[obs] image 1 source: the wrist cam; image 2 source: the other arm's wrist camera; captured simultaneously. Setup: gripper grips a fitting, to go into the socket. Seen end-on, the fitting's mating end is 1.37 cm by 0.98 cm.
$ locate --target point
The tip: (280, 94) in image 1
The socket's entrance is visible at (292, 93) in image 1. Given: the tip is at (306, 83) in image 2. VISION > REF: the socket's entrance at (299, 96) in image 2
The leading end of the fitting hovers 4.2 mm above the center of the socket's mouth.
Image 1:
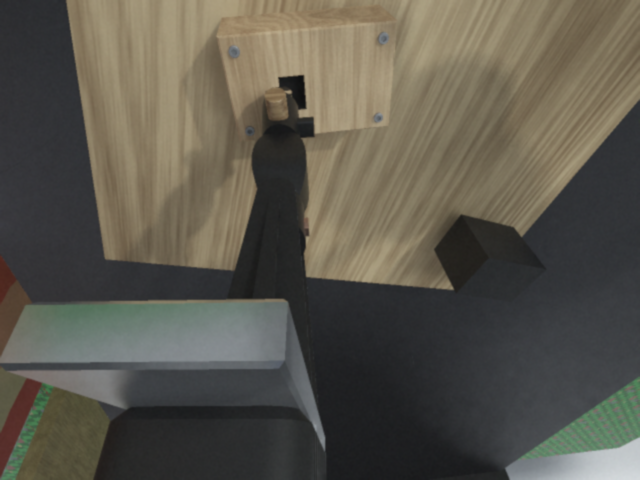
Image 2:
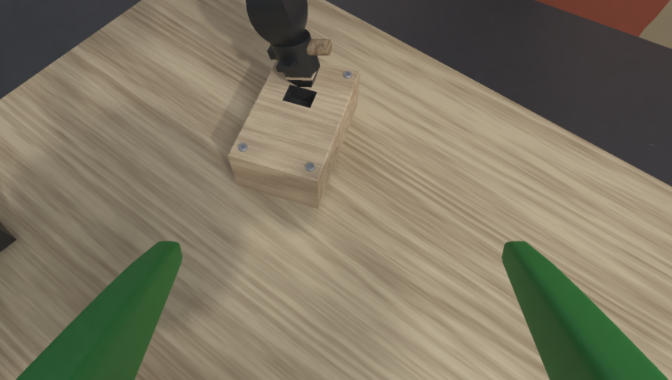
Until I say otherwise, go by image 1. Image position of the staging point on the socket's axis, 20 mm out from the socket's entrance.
(296, 114)

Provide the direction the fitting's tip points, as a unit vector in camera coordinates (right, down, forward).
[-0.07, -0.87, 0.48]

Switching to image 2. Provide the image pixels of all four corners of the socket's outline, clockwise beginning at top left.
(289, 84), (317, 92), (310, 108), (282, 100)

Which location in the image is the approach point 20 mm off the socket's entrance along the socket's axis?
(298, 67)

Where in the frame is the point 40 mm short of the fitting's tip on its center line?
(279, 11)

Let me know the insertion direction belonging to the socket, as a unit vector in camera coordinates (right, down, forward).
[-0.04, 0.47, 0.88]

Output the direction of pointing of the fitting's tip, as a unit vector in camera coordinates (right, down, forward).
[0.23, 0.59, 0.77]

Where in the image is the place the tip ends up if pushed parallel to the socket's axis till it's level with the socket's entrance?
(306, 89)

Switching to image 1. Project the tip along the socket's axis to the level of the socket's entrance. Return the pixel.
(279, 90)

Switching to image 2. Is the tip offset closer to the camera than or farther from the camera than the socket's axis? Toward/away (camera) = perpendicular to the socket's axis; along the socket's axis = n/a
farther

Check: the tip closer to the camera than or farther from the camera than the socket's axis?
farther

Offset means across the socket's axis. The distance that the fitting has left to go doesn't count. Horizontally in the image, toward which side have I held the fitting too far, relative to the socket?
The right.

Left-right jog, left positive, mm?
4 mm

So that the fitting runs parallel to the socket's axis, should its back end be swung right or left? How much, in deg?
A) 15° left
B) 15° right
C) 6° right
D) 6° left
B

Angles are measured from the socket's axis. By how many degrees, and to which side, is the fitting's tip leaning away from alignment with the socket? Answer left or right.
15 degrees, right

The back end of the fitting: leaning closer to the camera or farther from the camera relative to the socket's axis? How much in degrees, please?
farther, 10°

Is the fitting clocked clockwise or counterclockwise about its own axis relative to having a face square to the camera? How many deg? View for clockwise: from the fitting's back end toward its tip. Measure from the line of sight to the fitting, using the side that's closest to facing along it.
clockwise, 34°
